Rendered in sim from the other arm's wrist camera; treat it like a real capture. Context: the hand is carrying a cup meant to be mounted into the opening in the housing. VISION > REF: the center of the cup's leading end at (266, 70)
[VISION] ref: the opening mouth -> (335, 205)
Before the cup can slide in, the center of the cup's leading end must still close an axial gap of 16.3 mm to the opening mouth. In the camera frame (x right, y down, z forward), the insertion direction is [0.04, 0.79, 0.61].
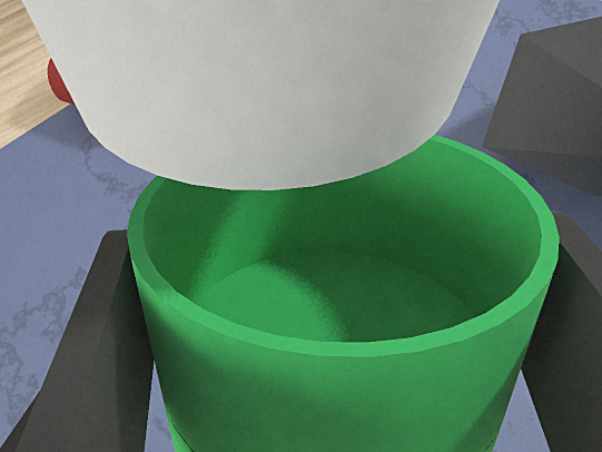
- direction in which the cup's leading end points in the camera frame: [0.03, 0.68, 0.73]
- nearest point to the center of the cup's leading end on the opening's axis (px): (340, 94)
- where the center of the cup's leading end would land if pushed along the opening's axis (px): (270, 175)
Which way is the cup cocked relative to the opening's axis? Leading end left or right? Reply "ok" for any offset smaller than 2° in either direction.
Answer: ok
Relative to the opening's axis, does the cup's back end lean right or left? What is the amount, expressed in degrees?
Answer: 1° right
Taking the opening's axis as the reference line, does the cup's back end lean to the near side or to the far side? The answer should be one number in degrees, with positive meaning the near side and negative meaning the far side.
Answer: 10
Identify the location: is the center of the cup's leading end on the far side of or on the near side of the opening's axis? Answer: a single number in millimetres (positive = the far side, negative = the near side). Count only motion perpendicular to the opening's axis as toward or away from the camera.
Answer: 9.1
